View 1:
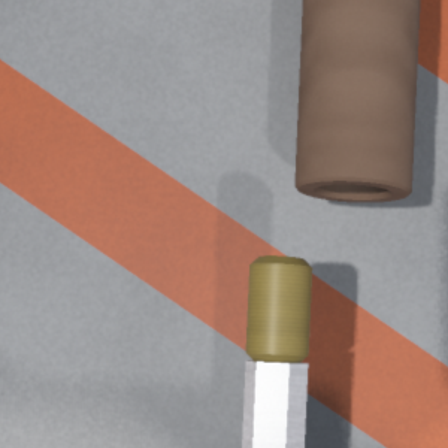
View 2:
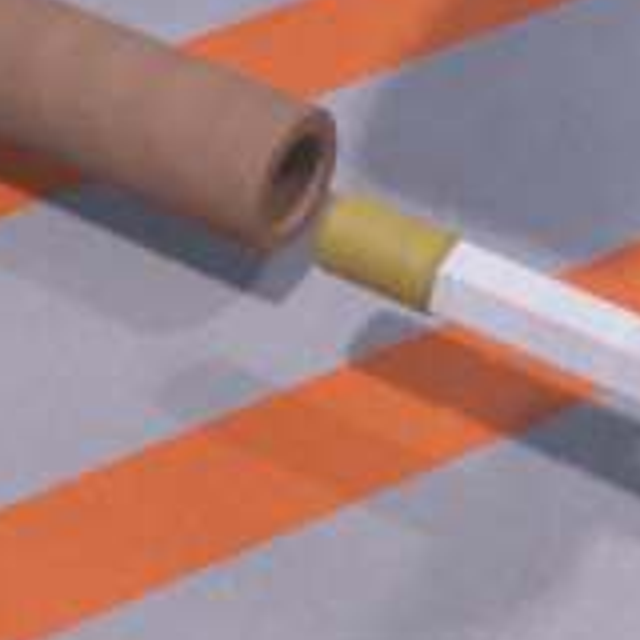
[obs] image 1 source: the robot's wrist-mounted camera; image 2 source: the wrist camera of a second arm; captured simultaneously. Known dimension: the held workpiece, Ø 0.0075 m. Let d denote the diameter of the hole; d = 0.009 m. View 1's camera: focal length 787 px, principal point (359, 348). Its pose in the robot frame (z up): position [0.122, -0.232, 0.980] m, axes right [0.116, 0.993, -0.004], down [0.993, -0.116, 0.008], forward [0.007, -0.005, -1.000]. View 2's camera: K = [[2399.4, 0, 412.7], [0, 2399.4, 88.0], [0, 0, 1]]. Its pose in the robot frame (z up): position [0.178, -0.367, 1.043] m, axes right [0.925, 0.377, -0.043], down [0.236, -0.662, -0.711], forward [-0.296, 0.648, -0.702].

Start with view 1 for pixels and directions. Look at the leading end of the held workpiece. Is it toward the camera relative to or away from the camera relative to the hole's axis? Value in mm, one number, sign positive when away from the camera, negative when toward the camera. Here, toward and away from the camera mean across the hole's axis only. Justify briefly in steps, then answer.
View 1: leading end at (281, 258), hole at (353, 192)
View 2: leading end at (330, 227), hole at (297, 182)
Let g be the gap along the axis, d the offset away from view 1's camera, and s the offset to the right in view 1
s ≈ -8.5 mm
In view 1 it looks 8.1 mm out along the axis: 0.98 g + 0.19 d + 0.01 s = 8.1
In view 2 it looks 2.5 mm across the axis (down is positive): 0.65 d - 0.76 s = 2.5
Solving: g = 9.5 mm, d = -6.1 mm
Answer: -6.1
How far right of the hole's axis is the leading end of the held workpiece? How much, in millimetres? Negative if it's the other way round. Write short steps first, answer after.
Leading end at (281, 258), hole at (353, 192)
Gap along the axis ≈ 9.5 mm
Pushed straight in, it lands at (285, 178)
Its miss has a component of 68.7 px left
Scale that way ≈ 8.11 px/mm
Offset = 68.7 / 8.11 = 8.5 mm
Answer: -8.5
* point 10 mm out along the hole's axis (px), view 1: (349, 270)
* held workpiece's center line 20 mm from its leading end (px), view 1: (274, 425)
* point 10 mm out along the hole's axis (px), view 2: (387, 221)
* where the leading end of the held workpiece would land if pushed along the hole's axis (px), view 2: (242, 189)
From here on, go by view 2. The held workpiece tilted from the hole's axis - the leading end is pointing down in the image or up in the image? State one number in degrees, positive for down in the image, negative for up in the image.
0
